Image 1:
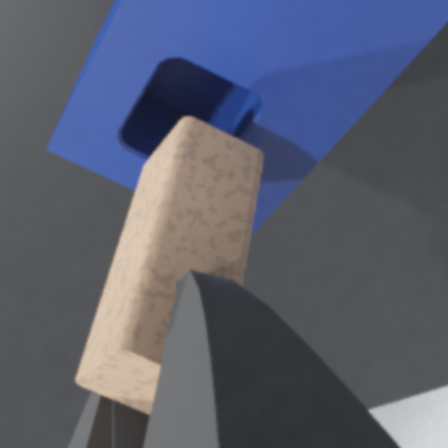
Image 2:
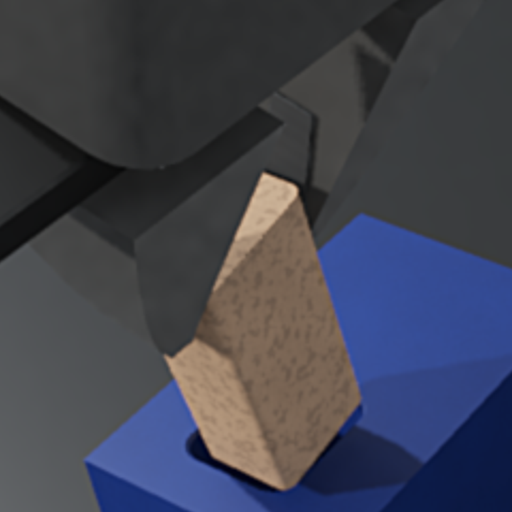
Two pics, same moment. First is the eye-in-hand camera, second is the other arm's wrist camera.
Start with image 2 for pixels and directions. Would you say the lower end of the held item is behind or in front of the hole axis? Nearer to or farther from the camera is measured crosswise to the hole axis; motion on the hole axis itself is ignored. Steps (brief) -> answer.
Image 2: tip at (285, 424), hole at (276, 426)
Image 1: tip at (200, 161), hole at (187, 123)
Let g be the gap along the axis, d the offset away from image 2's camera, and s the offset to the right in image 2
s ≈ 1.8 mm
In image 2 it looks 0.1 mm out along the axis: 0.75 g + 0.66 d = 0.1
In image 1 it looks 7.9 mm out along the axis: 0.63 g - 0.7 d - 0.34 s = 7.9
Solving: g = 6.0 mm, d = -6.7 mm
So: In front
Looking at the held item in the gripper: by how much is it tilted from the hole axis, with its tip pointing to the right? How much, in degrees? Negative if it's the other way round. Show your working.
Tip at (285, 424)
30 mm back along its center line: (242, 313)
If it were straight, that would be at (263, 290)
The difference has a component of 24.2 px to the left
At about 5.92 px/mm, that's 24.2 / 5.92 = 4.1 mm
Its tail end leans asin(4.1 / 30) = 8° that way, so its tip points to the right
So: +8
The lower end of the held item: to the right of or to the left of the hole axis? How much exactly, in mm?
Right, 1.8 mm
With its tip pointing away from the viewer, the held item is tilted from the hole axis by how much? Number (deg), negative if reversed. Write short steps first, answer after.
If it were straight, the held item would be seen about 49° from end-on
It's seen about 41° from end-on
Its tail end leans 49 - 41 = 8° toward the viewer, so its tip points away from the viewer
So: +8
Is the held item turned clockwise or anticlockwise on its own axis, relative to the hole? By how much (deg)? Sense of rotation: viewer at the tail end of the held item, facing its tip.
Clockwise, 1°
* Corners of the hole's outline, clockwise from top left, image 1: (168, 52), (268, 101), (204, 184), (114, 142)
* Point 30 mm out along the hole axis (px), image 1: (168, 220)
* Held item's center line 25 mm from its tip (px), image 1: (176, 259)
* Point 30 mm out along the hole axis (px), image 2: (253, 297)
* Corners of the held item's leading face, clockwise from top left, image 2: (283, 358), (366, 395), (288, 493), (205, 453)
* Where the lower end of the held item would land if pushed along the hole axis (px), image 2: (290, 448)
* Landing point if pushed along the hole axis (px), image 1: (203, 144)
